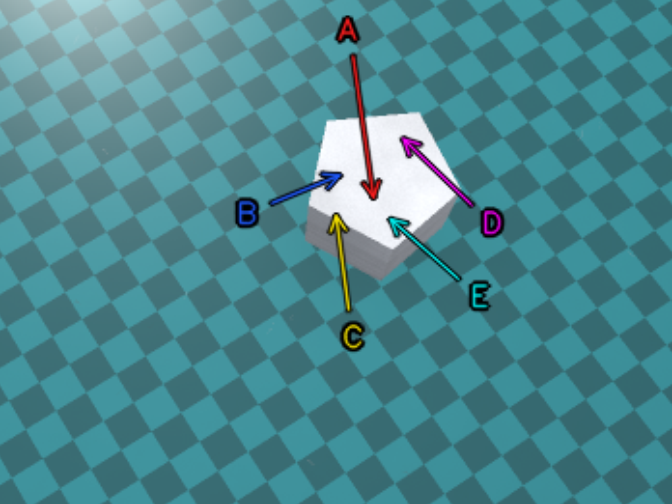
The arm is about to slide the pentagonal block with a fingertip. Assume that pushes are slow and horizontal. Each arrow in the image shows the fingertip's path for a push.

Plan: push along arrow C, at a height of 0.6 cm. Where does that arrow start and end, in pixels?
From [348, 310] to [336, 215]

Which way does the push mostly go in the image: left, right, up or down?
up

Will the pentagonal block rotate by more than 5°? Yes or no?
Yes
